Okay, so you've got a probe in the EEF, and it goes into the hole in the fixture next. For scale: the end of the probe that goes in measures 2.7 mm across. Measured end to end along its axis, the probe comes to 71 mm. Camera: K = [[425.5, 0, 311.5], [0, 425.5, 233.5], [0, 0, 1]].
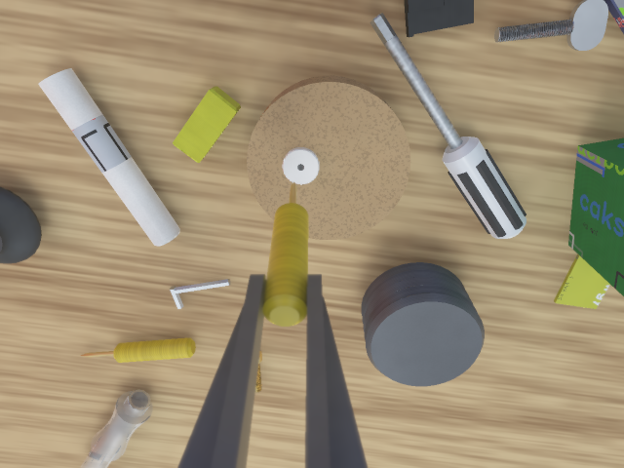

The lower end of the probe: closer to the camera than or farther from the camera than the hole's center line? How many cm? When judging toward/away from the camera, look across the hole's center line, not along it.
0.0 cm
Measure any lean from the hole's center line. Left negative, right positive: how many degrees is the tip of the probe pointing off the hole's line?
-3°
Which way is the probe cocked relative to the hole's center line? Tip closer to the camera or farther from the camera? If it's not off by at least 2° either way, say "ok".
Closer
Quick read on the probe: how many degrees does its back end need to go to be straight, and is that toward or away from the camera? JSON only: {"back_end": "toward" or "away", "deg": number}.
{"back_end": "toward", "deg": 8}
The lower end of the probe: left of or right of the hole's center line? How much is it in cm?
Left, 0.2 cm
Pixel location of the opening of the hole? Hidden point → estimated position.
(300, 167)
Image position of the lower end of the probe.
(294, 182)
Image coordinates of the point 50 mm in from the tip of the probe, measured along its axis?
(288, 264)
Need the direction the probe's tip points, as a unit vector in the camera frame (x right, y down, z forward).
[0.00, -0.58, 0.81]
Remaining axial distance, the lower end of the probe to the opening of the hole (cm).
2.0 cm
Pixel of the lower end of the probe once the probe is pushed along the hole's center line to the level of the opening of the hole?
(297, 166)
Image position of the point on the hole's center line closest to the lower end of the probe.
(298, 183)
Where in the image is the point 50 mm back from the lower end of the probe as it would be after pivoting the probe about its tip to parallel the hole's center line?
(283, 242)
